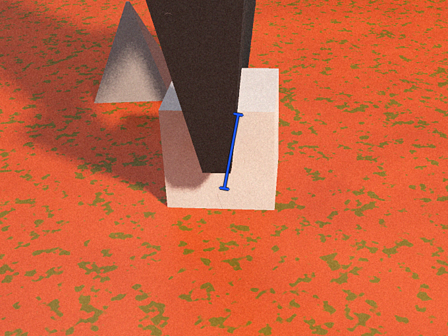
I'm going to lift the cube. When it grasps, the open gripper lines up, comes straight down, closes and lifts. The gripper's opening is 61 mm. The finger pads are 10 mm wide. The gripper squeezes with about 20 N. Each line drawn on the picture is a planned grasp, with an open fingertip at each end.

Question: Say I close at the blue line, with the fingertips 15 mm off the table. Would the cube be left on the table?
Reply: No
